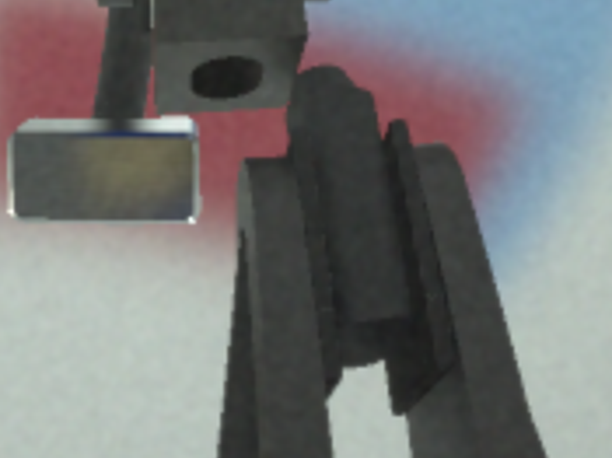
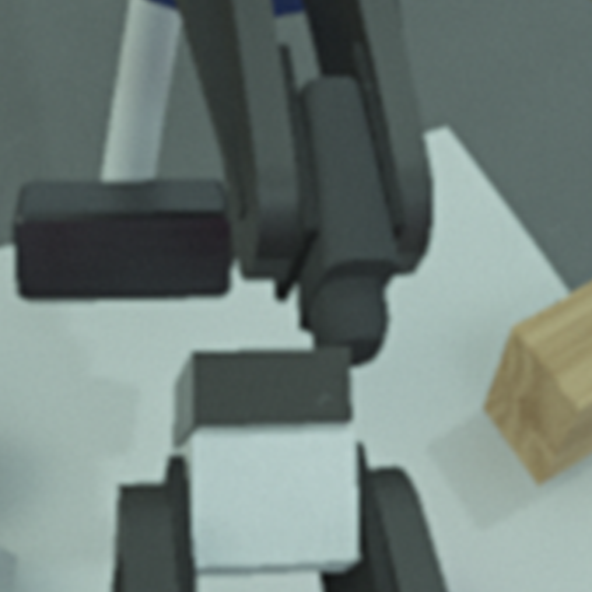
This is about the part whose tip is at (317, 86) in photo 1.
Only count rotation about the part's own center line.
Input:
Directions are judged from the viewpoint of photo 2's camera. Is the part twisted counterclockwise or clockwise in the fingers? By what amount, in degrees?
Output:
0°
